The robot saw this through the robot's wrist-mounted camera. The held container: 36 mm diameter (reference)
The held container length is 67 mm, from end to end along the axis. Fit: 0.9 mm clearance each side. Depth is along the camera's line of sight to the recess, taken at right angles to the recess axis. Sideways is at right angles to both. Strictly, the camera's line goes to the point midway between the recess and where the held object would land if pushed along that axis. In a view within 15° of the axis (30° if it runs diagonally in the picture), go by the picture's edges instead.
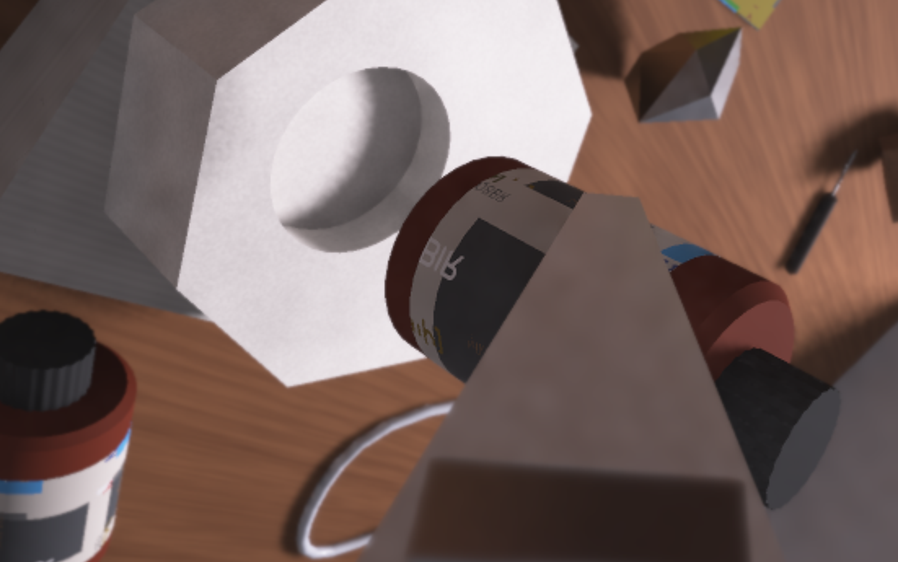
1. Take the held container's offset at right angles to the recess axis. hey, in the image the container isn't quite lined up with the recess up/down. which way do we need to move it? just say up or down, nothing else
up
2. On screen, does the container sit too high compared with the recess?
No
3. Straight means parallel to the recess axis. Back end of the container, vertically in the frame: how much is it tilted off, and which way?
6°, up
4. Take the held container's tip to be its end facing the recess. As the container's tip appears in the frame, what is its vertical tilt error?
Tip tilted down
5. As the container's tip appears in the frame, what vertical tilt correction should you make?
Tip tilted up
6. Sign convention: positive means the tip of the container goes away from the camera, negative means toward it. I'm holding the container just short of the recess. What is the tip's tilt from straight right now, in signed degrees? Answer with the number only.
3
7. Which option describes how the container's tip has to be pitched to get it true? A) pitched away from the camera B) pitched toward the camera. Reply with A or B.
B
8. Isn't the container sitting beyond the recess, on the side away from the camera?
Yes
